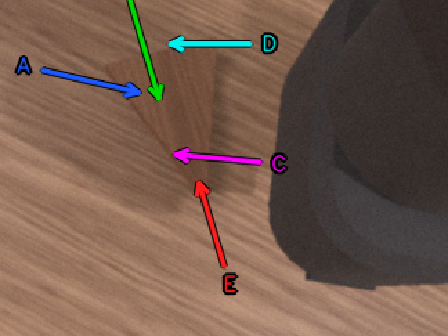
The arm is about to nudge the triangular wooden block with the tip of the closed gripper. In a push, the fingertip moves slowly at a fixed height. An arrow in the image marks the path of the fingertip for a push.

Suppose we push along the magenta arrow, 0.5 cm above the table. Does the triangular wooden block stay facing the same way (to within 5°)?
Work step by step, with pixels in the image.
The push goes from [259, 161] to [176, 154].
In the image, it goes mostly left.
The center of mass is at [175, 101].
The push's line passes below the center of mass.
Pushing left, below the center of mass, turns it clockwise.
Answer: No.
